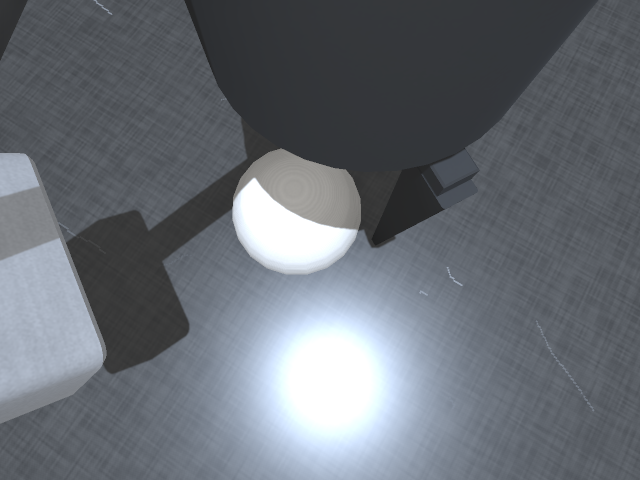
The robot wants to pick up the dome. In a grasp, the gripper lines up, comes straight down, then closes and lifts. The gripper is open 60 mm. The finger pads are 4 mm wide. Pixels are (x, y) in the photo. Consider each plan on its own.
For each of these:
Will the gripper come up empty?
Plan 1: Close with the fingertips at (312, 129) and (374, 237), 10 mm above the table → Yes
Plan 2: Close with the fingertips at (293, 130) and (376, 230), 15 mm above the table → Yes
